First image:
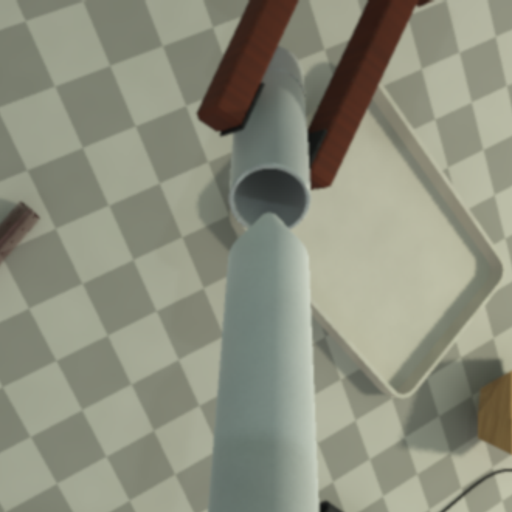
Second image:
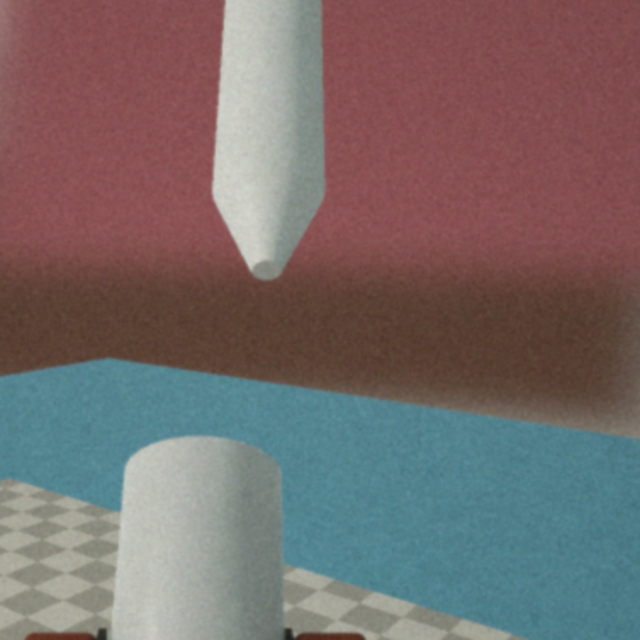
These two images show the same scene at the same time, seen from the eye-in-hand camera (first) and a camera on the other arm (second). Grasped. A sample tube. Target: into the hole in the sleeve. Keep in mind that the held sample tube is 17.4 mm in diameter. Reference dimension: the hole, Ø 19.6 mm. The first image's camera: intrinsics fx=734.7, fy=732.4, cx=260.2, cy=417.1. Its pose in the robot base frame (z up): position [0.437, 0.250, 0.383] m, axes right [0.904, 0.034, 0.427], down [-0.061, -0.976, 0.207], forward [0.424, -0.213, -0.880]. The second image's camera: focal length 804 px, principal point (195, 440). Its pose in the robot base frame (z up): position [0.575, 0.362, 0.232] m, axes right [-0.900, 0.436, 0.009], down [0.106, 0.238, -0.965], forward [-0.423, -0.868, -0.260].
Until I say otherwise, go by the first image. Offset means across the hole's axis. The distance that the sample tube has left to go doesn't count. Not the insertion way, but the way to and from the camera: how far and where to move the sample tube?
13.5 mm farther from the camera
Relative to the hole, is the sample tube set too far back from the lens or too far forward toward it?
Too far forward toward the lens, 13.5 mm.
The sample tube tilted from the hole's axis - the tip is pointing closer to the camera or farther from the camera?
Farther
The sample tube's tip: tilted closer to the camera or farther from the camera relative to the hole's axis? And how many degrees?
2° farther
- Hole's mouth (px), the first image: (269, 201)
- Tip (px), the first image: (269, 221)
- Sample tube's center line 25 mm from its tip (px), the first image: (267, 289)
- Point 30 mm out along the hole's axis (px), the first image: (269, 272)
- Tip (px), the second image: (266, 270)
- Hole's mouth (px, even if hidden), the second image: (203, 473)
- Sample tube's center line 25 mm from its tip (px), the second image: (269, 148)
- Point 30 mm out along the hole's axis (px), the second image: (208, 304)
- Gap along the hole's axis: 28.2 mm
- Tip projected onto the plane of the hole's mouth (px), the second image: (268, 438)
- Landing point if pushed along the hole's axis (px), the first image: (269, 155)
